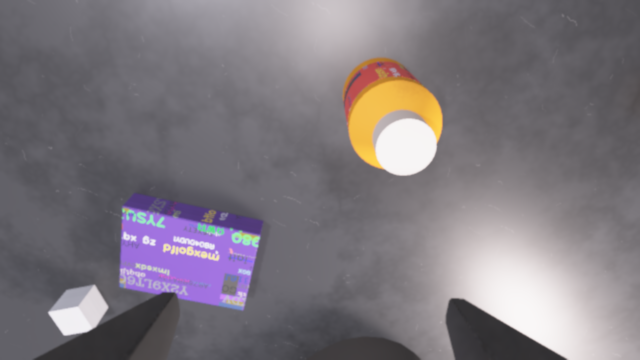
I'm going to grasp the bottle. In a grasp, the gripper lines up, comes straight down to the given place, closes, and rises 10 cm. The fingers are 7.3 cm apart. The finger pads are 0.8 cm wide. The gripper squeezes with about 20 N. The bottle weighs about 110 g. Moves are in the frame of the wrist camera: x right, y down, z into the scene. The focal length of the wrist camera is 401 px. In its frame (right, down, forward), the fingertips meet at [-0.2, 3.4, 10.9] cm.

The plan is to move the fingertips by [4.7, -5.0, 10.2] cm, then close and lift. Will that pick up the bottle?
Yes.

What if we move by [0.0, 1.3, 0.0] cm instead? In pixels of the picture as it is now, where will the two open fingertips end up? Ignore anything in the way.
[177, 350] and [446, 356]

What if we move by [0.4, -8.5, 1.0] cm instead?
[204, 6] and [451, 13]
